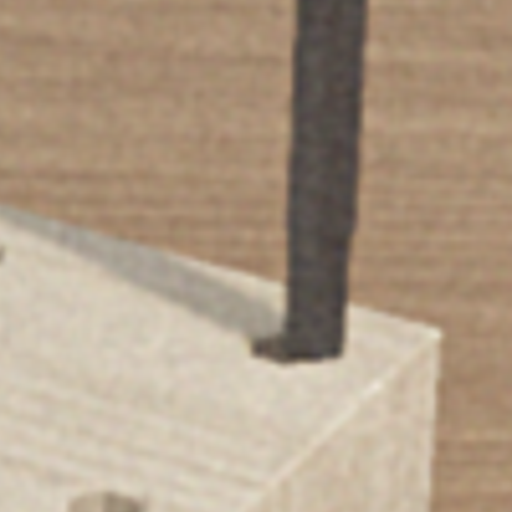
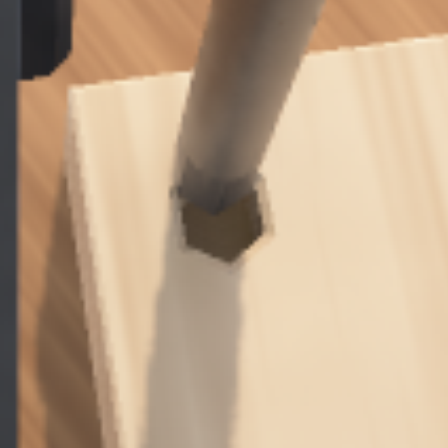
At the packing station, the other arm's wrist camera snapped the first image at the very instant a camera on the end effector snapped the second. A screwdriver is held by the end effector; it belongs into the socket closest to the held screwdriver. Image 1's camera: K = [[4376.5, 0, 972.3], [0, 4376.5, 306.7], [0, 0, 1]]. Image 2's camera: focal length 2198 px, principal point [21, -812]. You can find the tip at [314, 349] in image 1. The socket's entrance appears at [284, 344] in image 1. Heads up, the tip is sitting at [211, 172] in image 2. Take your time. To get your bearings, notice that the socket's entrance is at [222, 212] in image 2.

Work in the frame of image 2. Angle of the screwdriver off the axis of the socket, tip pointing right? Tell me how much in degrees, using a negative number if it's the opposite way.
0

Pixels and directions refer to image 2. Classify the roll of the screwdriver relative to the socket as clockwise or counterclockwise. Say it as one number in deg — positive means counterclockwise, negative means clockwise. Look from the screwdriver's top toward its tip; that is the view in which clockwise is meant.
-8

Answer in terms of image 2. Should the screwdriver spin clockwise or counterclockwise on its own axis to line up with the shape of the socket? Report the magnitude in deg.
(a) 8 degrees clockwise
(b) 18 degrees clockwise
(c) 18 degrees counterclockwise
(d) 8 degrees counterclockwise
d

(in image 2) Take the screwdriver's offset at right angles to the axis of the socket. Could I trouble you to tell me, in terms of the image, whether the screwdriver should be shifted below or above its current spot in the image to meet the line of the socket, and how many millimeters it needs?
Below, 2.3 mm

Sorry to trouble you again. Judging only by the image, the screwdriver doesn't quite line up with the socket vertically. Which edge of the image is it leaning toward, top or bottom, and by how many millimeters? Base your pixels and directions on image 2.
Top, 2.3 mm

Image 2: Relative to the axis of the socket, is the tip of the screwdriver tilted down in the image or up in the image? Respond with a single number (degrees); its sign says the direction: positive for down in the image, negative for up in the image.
0

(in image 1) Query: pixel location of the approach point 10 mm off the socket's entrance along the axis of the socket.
[290, 223]

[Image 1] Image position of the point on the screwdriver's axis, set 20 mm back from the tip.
[327, 103]

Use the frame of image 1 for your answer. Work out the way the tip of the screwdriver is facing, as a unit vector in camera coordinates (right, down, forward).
[-0.11, 0.88, 0.47]

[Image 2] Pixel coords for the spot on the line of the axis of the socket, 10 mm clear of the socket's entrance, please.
[235, 174]

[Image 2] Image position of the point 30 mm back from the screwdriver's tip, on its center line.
[256, 33]

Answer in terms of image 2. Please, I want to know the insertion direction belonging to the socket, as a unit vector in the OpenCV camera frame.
[-0.01, 0.59, 0.80]

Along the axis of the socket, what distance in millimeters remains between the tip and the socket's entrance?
0.1 mm

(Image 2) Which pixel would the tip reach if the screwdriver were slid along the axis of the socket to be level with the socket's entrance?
[211, 172]

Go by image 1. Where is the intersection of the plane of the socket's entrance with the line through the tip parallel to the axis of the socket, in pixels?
[314, 351]
